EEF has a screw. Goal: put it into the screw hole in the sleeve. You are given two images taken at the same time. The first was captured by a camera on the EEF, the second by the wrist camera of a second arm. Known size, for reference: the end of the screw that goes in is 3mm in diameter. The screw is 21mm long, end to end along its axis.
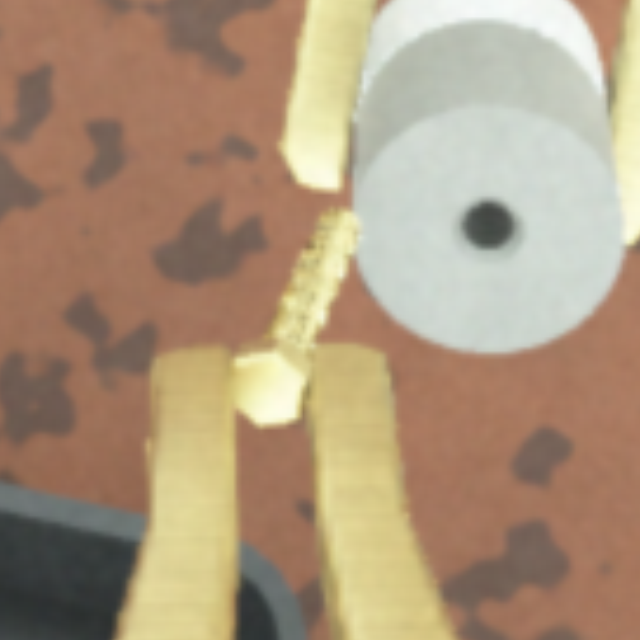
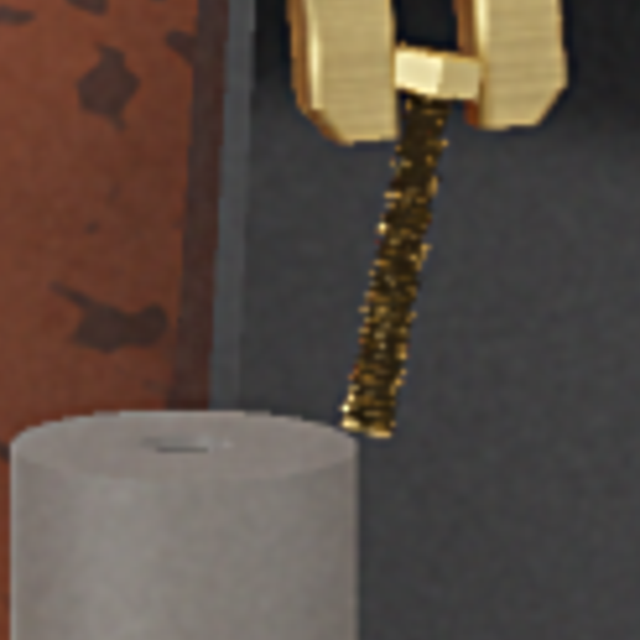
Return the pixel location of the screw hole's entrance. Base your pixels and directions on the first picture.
[488, 231]
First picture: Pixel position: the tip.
[340, 227]
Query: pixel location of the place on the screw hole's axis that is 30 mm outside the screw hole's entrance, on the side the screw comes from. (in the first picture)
[505, 491]
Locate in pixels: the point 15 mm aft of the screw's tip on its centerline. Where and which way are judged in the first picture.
[288, 341]
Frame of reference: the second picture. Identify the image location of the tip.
[367, 430]
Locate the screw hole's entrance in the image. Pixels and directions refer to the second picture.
[184, 443]
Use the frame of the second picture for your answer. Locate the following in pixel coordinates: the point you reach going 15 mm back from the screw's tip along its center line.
[418, 157]
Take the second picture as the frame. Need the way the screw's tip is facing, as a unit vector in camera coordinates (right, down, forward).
[-0.19, 0.98, -0.04]
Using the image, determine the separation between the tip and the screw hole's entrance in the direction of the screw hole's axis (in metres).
0.0004
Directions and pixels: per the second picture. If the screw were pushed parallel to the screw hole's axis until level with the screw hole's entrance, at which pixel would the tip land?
[367, 437]
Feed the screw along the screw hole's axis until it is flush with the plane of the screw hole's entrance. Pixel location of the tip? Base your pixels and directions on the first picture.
[340, 224]
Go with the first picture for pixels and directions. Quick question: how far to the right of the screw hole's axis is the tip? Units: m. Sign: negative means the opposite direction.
-0.0101
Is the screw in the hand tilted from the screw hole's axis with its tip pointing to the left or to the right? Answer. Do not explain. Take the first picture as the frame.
right
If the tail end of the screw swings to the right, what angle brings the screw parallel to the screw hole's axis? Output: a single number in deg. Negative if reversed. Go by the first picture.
11
